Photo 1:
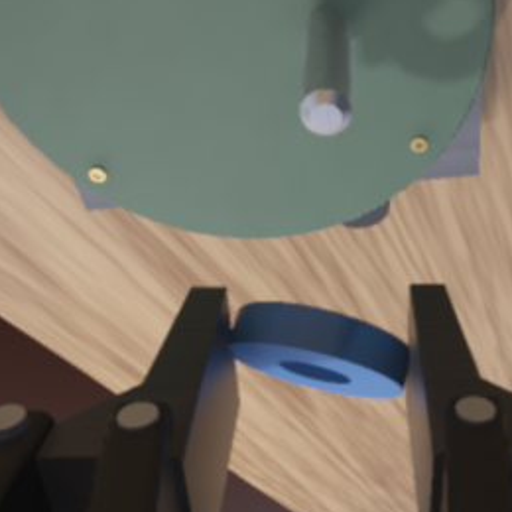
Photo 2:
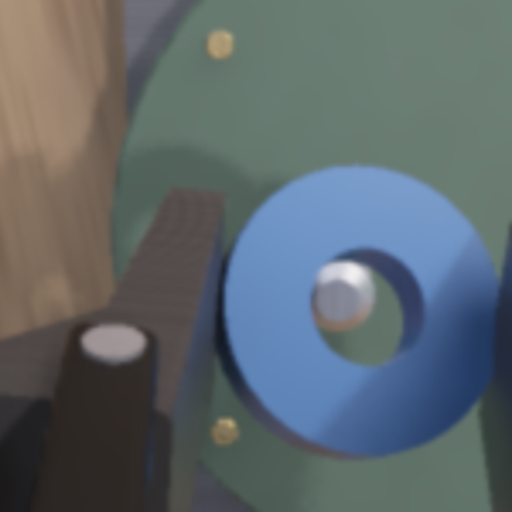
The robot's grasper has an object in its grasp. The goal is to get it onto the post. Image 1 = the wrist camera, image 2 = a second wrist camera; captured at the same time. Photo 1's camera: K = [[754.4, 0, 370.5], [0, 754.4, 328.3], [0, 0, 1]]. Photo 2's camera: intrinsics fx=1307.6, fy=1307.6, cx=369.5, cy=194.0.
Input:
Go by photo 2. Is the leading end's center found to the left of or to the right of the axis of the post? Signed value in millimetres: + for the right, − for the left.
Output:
+1.0

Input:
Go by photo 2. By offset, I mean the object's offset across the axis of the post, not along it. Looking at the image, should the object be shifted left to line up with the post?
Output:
Yes

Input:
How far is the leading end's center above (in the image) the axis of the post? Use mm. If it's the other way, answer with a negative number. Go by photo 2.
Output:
+10.5

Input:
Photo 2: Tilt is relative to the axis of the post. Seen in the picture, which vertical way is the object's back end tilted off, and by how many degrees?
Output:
Up, 24.9°

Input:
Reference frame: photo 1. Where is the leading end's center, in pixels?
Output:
(325, 333)

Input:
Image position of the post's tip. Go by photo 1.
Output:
(326, 118)

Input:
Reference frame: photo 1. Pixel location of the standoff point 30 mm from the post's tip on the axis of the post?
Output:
(323, 212)

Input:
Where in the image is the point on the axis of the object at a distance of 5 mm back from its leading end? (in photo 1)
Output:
(317, 362)

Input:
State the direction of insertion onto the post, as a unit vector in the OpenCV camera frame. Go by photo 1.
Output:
[-0.03, -0.73, 0.68]

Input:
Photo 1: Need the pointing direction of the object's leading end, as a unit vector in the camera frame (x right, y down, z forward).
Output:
[0.23, -0.94, 0.26]

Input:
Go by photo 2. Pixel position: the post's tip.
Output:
(338, 300)

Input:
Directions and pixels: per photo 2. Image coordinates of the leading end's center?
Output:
(348, 318)

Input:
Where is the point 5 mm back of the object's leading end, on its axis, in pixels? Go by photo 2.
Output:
(363, 309)

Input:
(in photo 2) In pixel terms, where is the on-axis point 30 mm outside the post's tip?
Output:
(338, 362)

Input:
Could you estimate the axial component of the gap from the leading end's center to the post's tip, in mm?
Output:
48.6

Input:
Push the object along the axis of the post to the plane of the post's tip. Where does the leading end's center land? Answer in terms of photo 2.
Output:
(345, 228)

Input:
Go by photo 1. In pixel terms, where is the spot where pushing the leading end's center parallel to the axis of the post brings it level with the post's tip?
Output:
(328, 162)

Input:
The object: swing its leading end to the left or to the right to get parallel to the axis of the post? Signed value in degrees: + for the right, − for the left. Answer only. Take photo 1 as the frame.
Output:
-12.9

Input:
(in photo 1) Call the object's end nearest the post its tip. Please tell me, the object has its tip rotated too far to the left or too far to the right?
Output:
Too far to the right.
